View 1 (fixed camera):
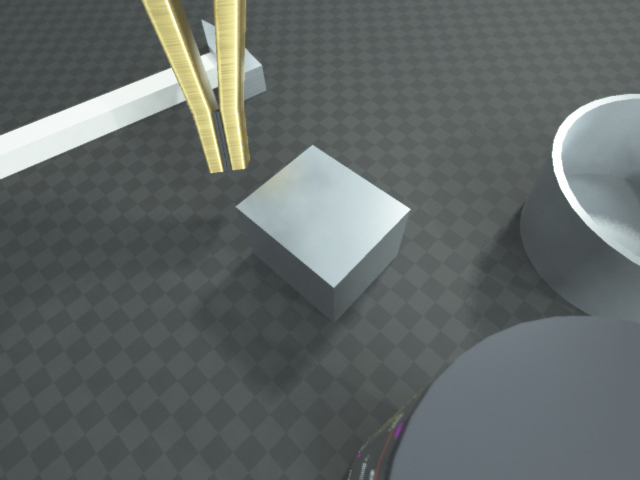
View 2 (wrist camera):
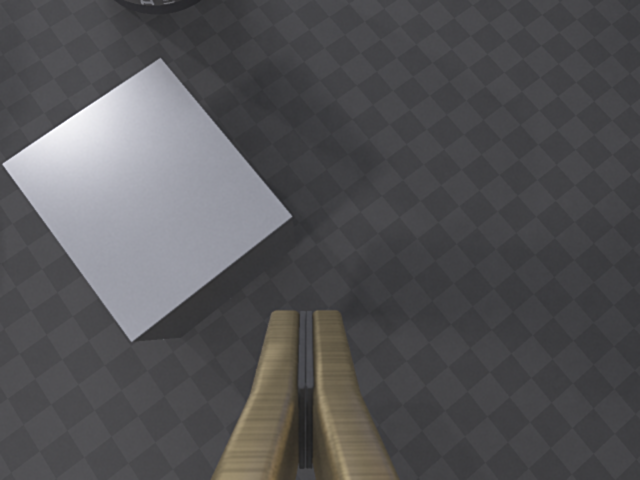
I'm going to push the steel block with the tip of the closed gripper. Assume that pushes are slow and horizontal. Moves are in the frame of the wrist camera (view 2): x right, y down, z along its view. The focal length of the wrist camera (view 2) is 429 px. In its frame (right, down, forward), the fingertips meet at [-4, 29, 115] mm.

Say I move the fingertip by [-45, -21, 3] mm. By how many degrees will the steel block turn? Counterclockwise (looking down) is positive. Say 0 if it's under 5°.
-28

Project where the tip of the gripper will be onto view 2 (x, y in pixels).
[142, 268]

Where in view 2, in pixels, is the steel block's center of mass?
[171, 211]
